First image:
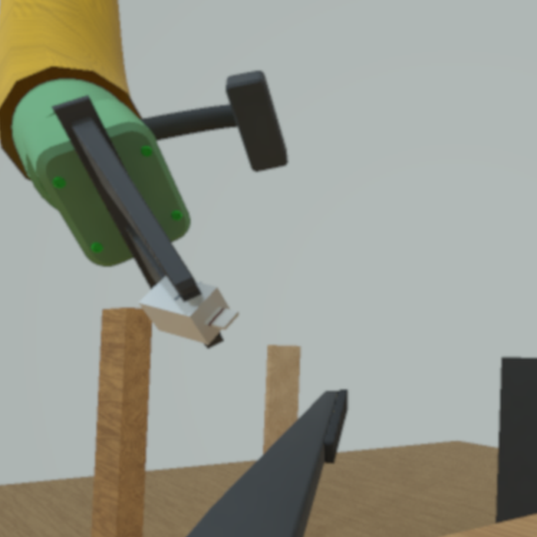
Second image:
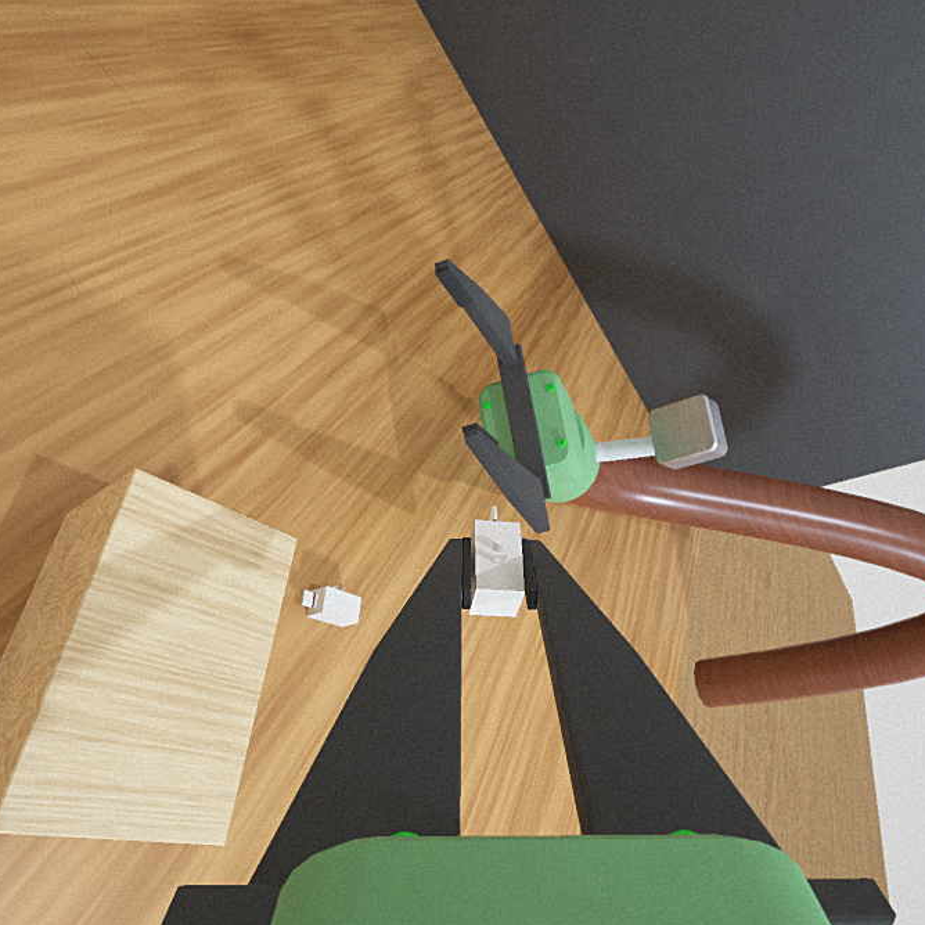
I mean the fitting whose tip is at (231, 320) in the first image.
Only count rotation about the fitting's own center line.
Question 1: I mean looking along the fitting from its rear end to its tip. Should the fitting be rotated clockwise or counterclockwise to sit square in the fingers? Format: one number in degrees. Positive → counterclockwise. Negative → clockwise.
6
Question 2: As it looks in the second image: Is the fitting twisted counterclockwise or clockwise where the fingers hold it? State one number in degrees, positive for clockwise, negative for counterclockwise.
6
